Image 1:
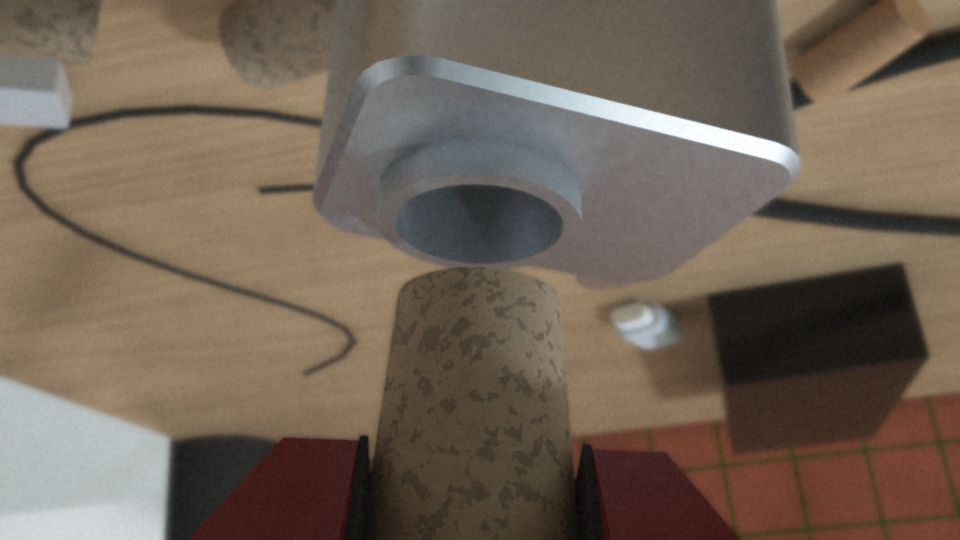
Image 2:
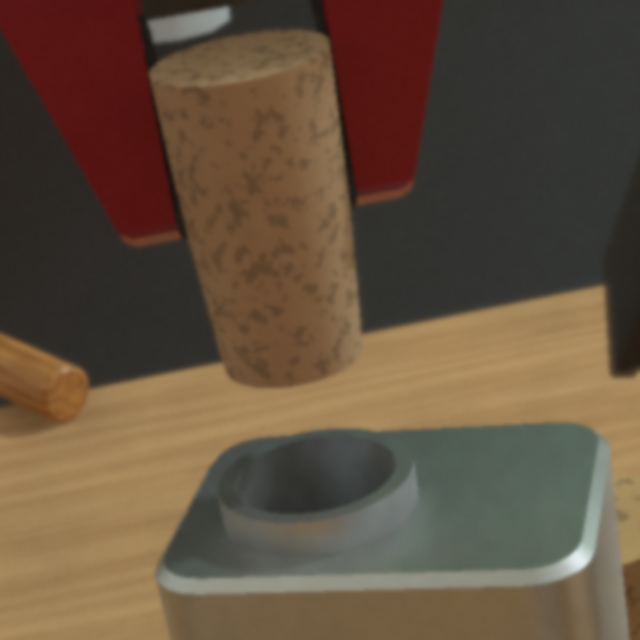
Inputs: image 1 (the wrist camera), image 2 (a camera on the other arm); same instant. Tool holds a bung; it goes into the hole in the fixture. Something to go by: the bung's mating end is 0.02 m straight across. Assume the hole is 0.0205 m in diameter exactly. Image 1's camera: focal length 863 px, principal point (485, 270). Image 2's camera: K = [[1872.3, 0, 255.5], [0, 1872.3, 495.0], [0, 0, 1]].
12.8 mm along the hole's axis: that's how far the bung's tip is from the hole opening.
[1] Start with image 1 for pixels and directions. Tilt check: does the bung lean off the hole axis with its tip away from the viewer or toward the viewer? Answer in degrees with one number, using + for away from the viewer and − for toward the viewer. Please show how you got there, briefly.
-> Tip at (478, 301)
20 mm back along its center line: (472, 489)
If it were straight, that would be at (472, 489)
The difference has a component of 0.1 px away from the viewer
At about 1.95 px/mm, that's 0.1 / 1.95 = 0.1 mm
Its rear end leans asin(0.1 / 20) = 0° that way
So: 0
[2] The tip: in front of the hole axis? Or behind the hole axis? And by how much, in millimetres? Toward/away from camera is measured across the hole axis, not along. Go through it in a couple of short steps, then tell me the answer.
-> Image 1: tip at (478, 301), hole at (479, 227)
Image 2: tip at (293, 357), hole at (314, 473)
Let g be the gap along the axis, d the offset away from image 1's camera, and s the offset to the right in image 1
s ≈ 0.2 mm
In image 1 it looks 7.9 mm out along the axis: 0.88 g + 0.47 d = 7.9
In image 2 it looks 14.8 mm out along the axis: 0.89 g - 0.45 d + 0.02 s = 14.8
Solving: g = 12.9 mm, d = -7.4 mm
So: In front, 7.4 mm
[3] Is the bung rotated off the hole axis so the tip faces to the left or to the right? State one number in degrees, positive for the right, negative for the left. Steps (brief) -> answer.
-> Tip at (478, 301)
20 mm back along its center line: (472, 489)
If it were straight, that would be at (472, 489)
The difference has a component of 0.0 px to the right
At about 10.24 px/mm, that's 0.0 / 10.24 = 0.0 mm
Its rear end leans asin(0.0 / 20) = 0° that way
So: 0
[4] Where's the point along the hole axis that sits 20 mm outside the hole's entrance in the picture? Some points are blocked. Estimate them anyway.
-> (473, 386)
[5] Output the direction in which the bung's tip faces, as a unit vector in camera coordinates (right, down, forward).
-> [0.03, -0.91, 0.42]
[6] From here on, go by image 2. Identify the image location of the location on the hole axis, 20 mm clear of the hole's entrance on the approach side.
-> (288, 327)
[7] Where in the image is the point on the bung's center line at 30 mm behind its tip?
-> (251, 127)
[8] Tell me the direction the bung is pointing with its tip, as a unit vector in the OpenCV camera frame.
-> [0.17, 0.87, 0.46]
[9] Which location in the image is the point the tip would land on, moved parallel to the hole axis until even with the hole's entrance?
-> (310, 447)
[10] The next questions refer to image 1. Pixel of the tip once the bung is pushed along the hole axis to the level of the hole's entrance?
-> (482, 197)
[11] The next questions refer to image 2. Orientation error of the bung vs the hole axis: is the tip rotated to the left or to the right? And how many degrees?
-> 0°
